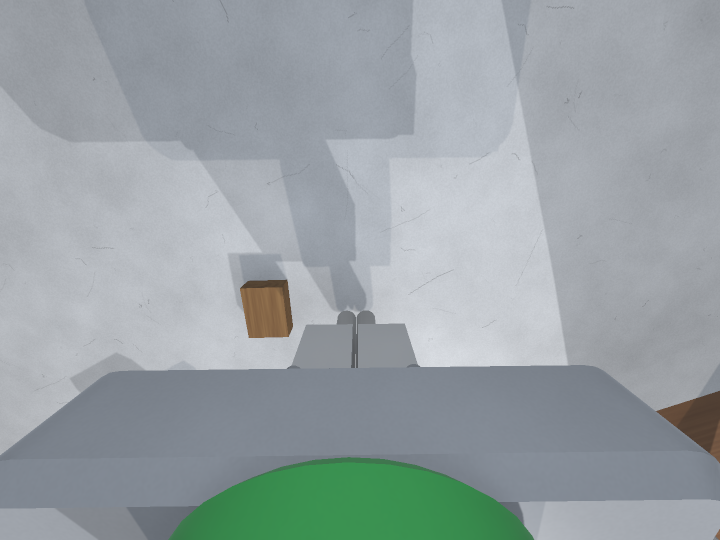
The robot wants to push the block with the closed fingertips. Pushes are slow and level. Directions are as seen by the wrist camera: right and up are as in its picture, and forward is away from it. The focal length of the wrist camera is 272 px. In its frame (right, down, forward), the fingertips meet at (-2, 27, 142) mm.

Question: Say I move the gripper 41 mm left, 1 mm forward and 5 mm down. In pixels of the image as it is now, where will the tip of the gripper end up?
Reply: (278, 330)

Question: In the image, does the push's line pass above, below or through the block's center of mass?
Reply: Below it

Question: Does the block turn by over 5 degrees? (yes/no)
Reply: yes
